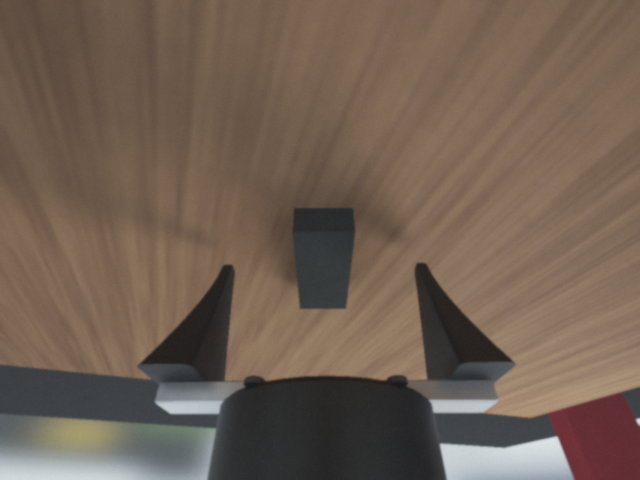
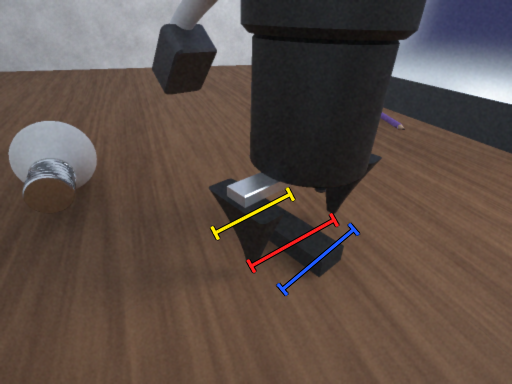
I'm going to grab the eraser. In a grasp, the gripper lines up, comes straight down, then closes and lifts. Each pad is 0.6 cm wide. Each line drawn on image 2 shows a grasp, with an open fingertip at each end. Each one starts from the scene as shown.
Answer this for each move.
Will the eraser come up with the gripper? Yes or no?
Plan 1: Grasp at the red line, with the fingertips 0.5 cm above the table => Yes
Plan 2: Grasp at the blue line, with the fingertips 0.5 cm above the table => Yes
